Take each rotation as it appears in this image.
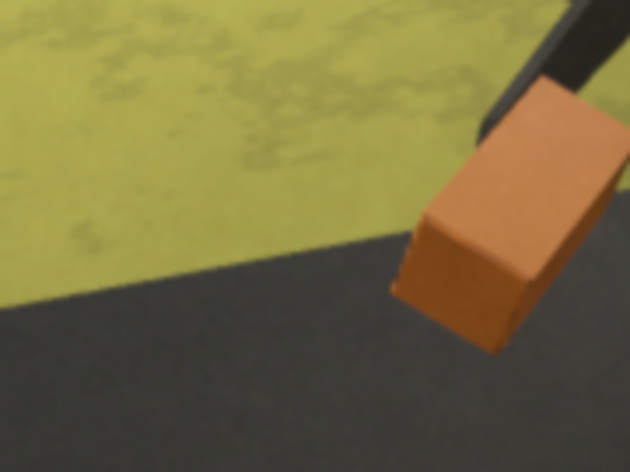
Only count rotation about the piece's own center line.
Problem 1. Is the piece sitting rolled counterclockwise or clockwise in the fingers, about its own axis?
clockwise

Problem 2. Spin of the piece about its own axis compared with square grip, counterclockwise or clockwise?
clockwise
